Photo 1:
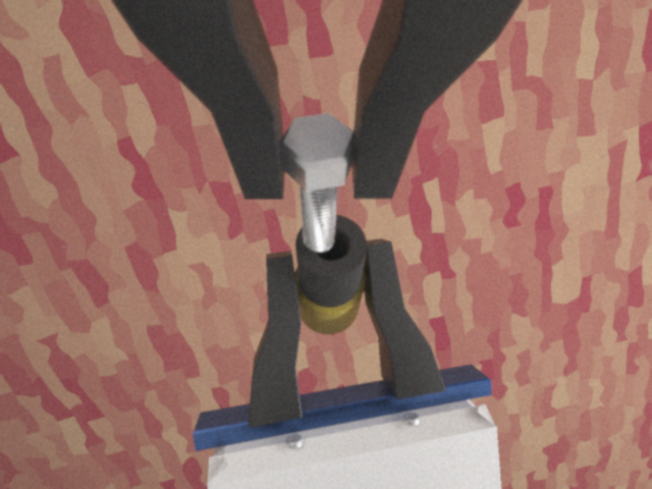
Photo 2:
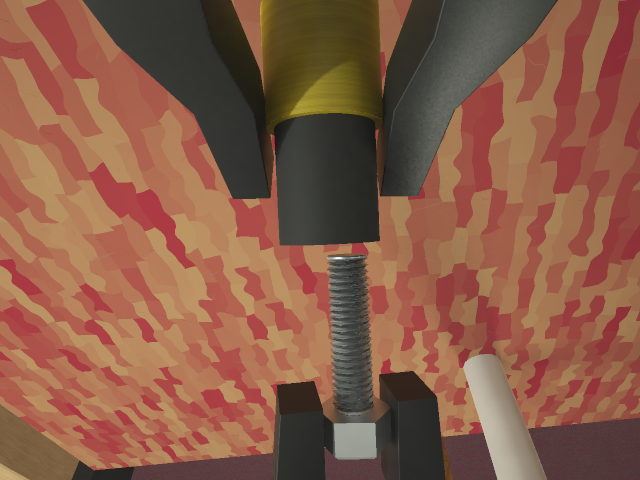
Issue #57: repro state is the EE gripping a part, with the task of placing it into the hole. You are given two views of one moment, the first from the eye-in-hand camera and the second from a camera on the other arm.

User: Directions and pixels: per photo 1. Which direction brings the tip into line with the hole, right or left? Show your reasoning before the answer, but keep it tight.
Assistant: Tip at (318, 239), hole at (331, 244)
Gap along the axis ≈ 2.4 mm
Pushed straight in, it lands at (318, 244)
Its miss has a component of 12.4 px left
Scale that way ≈ 3.86 px/mm
Offset = 12.4 / 3.86 = 3.2 mm
Final answer: right
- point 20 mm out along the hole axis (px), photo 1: (333, 198)
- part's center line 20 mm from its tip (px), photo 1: (318, 191)
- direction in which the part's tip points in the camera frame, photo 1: [-0.01, 0.49, 0.87]
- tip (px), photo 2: (346, 254)
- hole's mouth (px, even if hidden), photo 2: (329, 242)
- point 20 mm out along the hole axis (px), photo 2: (334, 348)
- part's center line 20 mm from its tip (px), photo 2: (351, 359)
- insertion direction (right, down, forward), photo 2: [-0.04, -1.00, -0.03]
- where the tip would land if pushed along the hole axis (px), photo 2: (346, 241)
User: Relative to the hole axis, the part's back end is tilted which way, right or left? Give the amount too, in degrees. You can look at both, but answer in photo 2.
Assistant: 0°
